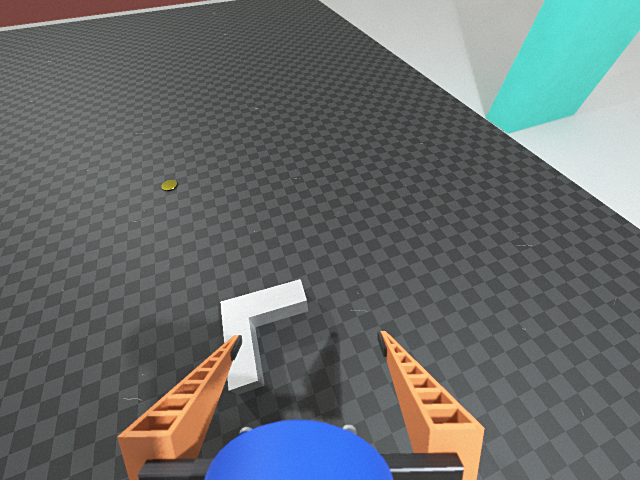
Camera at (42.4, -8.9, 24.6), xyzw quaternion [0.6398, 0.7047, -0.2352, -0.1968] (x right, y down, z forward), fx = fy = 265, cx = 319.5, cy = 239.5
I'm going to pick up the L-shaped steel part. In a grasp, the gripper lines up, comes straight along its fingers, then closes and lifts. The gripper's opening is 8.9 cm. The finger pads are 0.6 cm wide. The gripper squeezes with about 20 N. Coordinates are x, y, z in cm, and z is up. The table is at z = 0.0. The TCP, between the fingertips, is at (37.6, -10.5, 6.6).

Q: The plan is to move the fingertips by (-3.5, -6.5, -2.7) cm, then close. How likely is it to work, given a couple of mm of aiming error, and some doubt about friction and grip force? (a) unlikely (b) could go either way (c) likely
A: a
